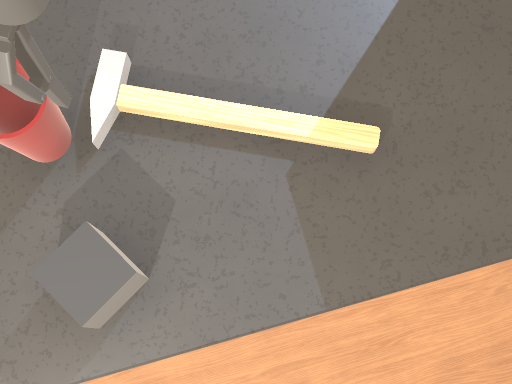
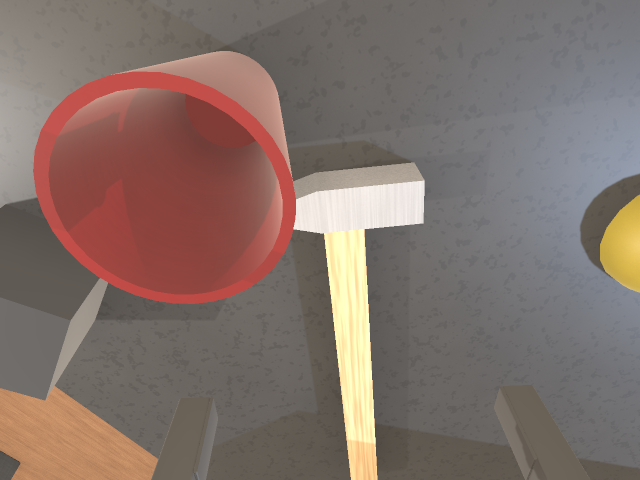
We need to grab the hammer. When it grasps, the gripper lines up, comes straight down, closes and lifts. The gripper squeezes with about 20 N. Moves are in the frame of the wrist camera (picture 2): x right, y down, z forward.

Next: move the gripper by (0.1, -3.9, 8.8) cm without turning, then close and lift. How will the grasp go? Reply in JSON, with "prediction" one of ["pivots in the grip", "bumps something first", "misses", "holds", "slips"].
{"prediction": "misses"}

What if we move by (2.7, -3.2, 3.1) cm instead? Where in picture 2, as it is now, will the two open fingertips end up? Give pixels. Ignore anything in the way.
(313, 282) and (537, 274)

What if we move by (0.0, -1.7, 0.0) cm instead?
(216, 346) and (496, 335)

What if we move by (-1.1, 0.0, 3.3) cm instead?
(207, 371) and (427, 363)

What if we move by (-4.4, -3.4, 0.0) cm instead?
(58, 286) and (340, 276)
